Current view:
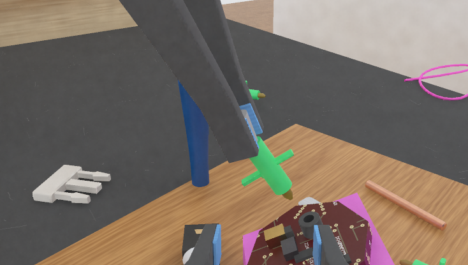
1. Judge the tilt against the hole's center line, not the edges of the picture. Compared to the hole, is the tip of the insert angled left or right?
Right.
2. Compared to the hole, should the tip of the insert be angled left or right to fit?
Left.
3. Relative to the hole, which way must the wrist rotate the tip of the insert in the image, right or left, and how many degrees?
Left, 11 degrees
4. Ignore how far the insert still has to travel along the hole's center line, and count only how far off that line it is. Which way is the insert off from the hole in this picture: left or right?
left
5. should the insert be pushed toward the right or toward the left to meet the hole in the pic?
toward the right
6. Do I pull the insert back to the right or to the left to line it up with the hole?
right
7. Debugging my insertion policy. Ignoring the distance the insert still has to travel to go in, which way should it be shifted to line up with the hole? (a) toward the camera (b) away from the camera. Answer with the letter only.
b
